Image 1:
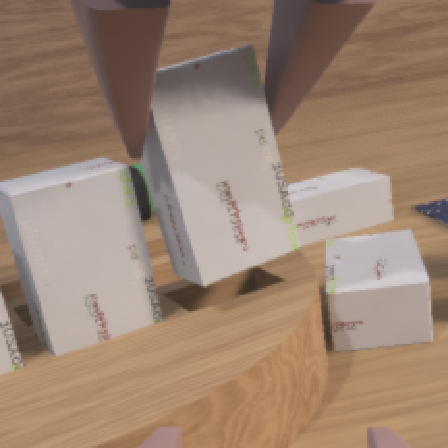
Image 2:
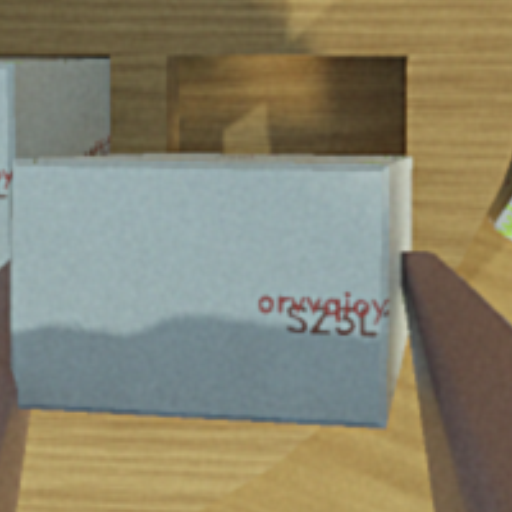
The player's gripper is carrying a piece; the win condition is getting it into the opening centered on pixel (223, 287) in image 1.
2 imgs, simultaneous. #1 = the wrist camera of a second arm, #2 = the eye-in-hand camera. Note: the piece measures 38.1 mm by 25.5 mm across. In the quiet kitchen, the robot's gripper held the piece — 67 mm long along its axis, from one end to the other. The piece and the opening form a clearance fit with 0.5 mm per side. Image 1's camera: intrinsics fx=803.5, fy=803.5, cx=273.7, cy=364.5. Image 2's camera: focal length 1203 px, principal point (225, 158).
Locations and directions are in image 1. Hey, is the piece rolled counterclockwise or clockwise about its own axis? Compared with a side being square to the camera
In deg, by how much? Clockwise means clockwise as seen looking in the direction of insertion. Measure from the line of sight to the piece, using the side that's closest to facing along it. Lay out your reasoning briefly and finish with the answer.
Across its tip, its midline runs from (191, 281) to (282, 245)
Square to the camera, that would run from (186, 276) to (288, 249)
So it's rolled about 22° counterclockwise
=> 22° counterclockwise
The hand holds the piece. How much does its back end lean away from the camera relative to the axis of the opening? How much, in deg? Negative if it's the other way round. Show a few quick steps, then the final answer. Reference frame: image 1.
If it were straight, the piece would be seen about 72° from end-on
It's seen about 75° from end-on
Its back end leans 75 - 72 = 3° farther from the camera, so its tip points closer to the camera
=> 3
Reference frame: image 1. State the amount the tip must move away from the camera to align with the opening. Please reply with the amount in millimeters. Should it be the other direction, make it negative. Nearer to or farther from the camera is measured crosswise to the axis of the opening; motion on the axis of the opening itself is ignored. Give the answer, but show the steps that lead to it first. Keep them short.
Tip at (237, 263), opening at (223, 287)
Gap along the axis ≈ 12.4 mm
Pushed straight in, it lands at (243, 296)
Its miss has a component of 12.1 px closer to the camera
Scale that way ≈ 0.93 px/mm
Offset = 12.1 / 0.93 = 13.0 mm
=> 13.0
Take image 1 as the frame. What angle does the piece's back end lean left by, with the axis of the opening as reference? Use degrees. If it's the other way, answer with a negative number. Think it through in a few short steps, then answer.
Tip at (237, 263)
50 mm back along its center line: (198, 118)
If it were straight, that would be at (212, 116)
The difference has a component of 14.5 px left
At about 3.09 px/mm, that's 14.5 / 3.09 = 4.7 mm
Its back end leans asin(4.7 / 50) = 5° that way, so its tip points right
=> 5
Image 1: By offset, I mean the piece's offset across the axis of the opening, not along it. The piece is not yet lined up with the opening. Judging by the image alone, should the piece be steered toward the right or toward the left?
Toward the left
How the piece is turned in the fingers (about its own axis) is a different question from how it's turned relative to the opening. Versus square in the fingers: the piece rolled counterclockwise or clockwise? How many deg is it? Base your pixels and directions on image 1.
1° clockwise
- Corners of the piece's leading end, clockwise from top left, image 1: (177, 276), (266, 241), (298, 249), (205, 286)
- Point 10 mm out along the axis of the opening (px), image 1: (218, 261)
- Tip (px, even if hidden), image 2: (285, 238)
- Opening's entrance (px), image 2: (285, 137)
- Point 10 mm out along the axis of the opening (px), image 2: (280, 142)
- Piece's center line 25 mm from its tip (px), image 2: (259, 252)
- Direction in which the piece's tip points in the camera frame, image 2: [0.18, -0.01, 0.98]
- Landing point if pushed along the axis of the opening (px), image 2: (290, 226)
